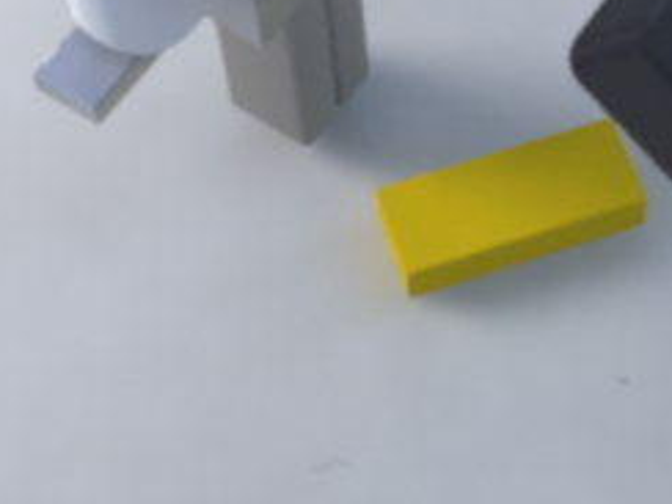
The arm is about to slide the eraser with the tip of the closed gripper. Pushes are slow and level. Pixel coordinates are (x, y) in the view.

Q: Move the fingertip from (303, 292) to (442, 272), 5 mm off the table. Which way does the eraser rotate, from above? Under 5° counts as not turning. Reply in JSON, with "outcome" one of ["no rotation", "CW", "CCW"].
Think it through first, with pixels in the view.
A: In the view, it goes mostly right.
The center of mass is at (511, 207).
The push's line passes below the center of mass.
Pushing right, below the center of mass, turns it counterclockwise.
Answer: {"outcome": "CCW"}
